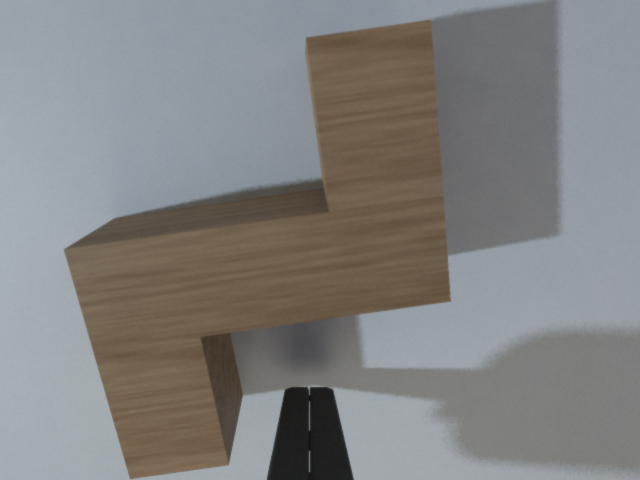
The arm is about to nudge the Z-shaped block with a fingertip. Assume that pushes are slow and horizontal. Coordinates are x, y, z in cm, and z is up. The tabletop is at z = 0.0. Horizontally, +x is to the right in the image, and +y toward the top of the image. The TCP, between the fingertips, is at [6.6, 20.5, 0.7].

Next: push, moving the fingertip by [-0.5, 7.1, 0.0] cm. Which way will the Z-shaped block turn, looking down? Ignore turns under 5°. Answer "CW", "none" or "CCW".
CCW

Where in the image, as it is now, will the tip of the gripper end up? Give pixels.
[287, 143]

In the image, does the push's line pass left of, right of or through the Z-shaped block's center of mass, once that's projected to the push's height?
Right of it

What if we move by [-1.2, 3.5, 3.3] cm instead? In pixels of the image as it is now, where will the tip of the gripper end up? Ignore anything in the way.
[250, 331]
